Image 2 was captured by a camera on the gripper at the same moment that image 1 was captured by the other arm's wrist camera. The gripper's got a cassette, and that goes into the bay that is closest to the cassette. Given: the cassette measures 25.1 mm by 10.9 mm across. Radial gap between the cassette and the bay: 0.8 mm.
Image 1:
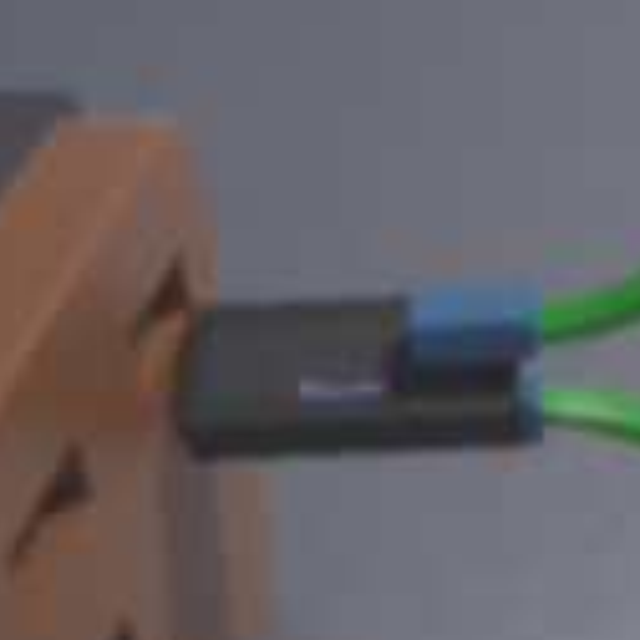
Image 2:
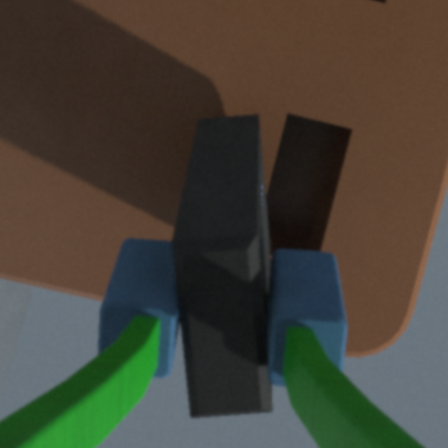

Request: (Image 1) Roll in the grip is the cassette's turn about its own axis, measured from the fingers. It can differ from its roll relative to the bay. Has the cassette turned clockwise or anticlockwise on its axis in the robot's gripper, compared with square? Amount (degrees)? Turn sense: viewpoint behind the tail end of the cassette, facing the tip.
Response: 9° anticlockwise
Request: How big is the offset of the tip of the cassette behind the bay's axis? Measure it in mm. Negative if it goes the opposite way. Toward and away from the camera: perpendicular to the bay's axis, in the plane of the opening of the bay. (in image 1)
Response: 8
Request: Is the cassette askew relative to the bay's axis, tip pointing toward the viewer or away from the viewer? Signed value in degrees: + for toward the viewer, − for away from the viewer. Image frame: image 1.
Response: 6
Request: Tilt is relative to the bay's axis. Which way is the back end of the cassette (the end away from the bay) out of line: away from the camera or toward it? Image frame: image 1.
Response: Away from the camera
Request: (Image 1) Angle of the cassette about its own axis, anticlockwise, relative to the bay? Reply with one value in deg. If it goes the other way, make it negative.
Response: 19
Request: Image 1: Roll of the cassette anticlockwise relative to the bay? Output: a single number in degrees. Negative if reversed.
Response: 19
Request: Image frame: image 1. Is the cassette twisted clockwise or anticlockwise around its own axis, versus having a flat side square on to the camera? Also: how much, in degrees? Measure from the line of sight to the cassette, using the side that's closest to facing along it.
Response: 35° clockwise
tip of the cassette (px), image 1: (186, 383)
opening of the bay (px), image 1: (161, 324)
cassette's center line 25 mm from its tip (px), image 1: (332, 376)
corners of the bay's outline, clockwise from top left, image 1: (178, 249), (192, 309), (143, 403), (128, 340)
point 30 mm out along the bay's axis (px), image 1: (337, 329)
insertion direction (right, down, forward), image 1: [-0.99, -0.03, 0.14]
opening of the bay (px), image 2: (302, 190)
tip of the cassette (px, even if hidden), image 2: (234, 180)
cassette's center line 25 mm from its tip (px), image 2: (230, 234)
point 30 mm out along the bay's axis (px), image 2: (316, 234)
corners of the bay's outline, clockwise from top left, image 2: (287, 112), (352, 128), (316, 266), (251, 251)
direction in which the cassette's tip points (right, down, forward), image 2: [-0.01, -0.21, 0.98]
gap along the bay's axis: 2 mm
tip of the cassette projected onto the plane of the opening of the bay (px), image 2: (234, 178)
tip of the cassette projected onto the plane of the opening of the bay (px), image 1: (177, 382)
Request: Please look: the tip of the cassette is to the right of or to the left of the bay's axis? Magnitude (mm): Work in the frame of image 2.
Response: 12 mm left
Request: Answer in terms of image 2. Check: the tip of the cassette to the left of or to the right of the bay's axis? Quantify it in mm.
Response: 12 mm left
